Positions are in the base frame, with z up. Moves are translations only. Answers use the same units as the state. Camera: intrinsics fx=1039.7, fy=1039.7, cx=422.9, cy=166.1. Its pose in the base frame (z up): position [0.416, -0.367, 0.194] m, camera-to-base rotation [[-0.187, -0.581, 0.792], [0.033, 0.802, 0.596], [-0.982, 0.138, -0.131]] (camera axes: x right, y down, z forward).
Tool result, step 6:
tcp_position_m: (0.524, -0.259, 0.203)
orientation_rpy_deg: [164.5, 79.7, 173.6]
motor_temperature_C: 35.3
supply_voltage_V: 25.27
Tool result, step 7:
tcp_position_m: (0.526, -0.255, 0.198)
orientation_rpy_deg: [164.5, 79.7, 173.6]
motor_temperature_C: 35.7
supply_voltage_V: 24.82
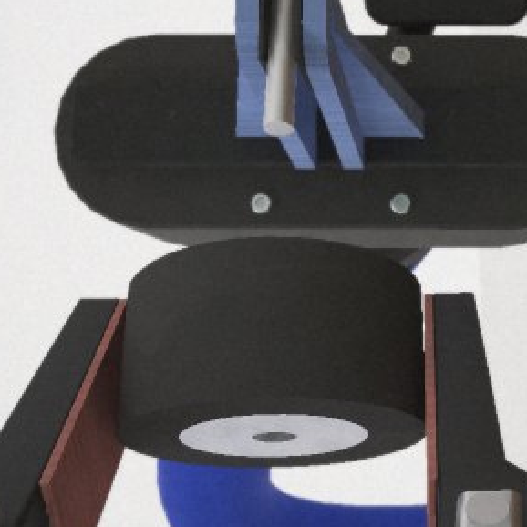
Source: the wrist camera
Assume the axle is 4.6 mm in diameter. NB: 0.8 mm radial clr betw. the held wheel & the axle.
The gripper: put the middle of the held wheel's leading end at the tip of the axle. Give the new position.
(0.543, -0.272, 0.195)
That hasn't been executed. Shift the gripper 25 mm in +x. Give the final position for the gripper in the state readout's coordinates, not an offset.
(0.551, -0.255, 0.198)
